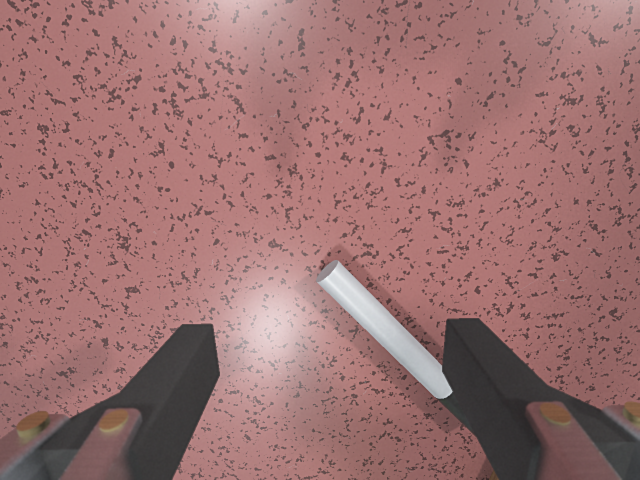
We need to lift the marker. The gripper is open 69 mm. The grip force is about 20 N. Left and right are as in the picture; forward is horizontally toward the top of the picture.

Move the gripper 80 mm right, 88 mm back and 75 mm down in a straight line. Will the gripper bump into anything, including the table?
No
